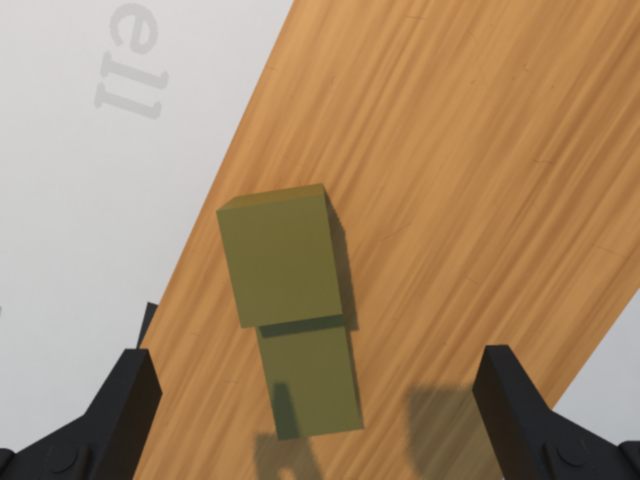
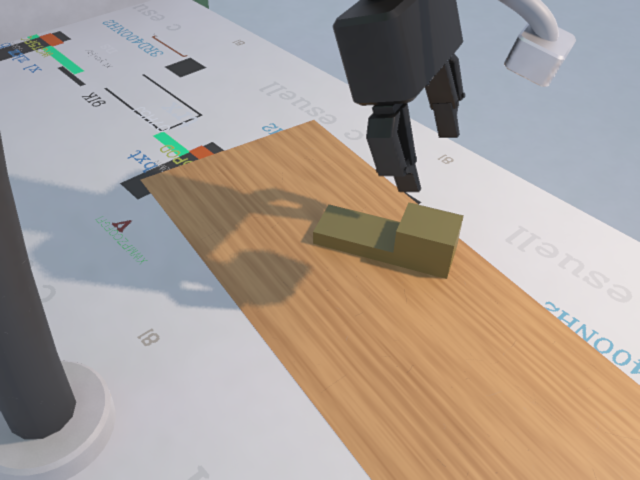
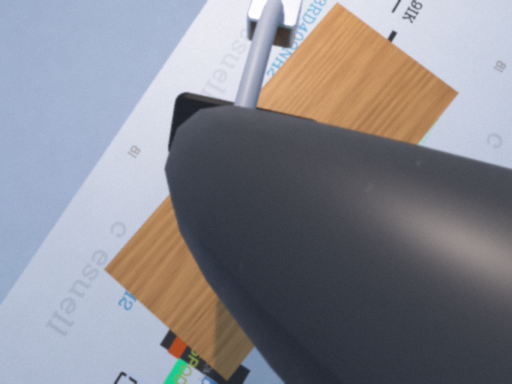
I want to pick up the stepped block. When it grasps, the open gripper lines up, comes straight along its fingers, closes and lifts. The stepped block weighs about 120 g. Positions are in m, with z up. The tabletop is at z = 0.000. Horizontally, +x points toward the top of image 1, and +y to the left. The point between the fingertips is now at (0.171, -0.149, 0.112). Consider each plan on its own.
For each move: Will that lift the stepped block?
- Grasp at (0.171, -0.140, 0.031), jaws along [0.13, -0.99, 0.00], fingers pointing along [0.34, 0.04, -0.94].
Yes
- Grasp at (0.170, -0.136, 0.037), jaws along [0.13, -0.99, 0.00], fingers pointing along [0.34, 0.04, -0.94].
Yes
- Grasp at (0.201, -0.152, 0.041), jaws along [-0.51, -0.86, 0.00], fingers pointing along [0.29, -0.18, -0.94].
No
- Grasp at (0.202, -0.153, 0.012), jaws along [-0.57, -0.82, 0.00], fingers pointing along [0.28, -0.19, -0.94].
No
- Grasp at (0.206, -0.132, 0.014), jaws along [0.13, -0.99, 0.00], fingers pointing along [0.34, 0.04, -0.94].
Yes
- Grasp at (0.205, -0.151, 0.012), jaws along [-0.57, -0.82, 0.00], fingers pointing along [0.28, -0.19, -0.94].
No
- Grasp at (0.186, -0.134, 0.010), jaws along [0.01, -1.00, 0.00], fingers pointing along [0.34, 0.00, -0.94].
Yes
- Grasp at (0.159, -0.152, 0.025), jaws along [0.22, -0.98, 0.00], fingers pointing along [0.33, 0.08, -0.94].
Yes
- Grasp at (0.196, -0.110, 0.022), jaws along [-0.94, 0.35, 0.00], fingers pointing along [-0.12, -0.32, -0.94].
No
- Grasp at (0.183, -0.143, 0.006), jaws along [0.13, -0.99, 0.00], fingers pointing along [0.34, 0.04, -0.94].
Yes
